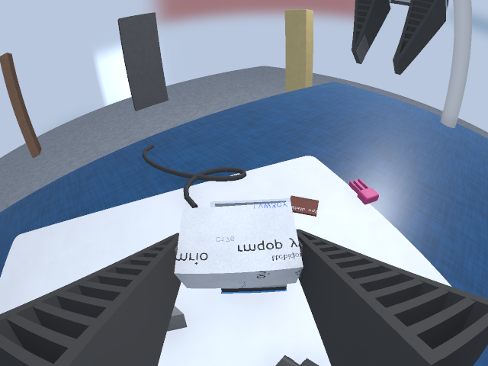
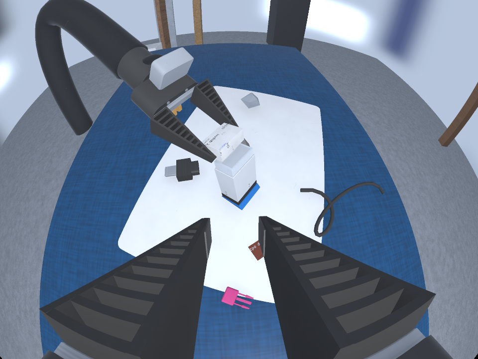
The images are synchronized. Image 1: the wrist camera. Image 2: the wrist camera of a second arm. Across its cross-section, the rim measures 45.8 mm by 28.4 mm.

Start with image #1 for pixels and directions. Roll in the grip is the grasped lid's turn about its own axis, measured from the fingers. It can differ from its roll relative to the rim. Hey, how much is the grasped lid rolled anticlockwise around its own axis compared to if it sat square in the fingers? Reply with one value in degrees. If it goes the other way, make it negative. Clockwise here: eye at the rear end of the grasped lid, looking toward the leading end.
0
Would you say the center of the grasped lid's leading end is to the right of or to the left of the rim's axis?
left
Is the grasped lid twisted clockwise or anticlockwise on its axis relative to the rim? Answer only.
anticlockwise
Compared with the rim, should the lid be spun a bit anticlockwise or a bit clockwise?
clockwise
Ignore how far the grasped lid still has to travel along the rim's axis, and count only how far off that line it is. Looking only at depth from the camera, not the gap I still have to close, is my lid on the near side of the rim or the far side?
It's on the near side.
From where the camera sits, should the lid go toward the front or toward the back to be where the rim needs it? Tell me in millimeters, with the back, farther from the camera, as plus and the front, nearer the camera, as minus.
+20.3 mm
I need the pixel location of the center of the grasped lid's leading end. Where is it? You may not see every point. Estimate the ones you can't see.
(239, 256)
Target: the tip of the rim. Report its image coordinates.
(250, 220)
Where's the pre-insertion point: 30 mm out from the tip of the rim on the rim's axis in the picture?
(248, 181)
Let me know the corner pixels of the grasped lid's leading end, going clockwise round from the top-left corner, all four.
(192, 230), (286, 225), (295, 283), (187, 288)
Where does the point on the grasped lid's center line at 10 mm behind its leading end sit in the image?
(238, 246)
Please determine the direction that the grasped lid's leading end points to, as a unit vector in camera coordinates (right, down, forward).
[0.06, 0.69, 0.72]
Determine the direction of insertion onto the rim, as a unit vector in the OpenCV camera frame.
[0.06, 0.69, 0.72]
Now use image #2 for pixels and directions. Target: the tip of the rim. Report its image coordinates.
(233, 154)
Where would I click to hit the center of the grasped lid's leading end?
(224, 146)
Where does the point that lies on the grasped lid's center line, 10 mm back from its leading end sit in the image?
(223, 140)
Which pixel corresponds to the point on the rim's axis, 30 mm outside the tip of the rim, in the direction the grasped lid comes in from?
(230, 136)
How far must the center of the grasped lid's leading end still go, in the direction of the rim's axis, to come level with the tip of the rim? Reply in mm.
0.2 mm
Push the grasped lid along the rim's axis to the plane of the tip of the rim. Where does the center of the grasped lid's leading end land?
(224, 146)
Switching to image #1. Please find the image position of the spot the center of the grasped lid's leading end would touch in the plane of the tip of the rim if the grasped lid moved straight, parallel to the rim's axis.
(239, 256)
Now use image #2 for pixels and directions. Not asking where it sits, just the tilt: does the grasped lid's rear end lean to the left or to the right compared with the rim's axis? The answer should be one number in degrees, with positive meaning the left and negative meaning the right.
0
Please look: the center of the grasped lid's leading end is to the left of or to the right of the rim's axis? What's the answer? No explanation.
left
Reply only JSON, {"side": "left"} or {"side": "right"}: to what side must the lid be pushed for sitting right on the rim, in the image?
{"side": "right"}
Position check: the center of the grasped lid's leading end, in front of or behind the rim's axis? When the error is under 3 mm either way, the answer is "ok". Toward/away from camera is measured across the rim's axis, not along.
behind
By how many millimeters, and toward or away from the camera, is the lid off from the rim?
18.9 mm away from the camera.
